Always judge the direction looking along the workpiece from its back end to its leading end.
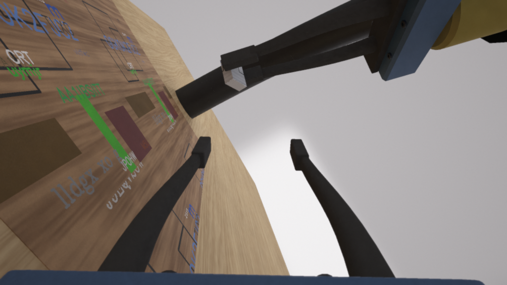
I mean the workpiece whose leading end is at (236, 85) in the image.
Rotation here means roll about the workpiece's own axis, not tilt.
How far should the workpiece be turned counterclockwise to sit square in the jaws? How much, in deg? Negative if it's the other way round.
+25

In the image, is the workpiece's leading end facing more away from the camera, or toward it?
Toward
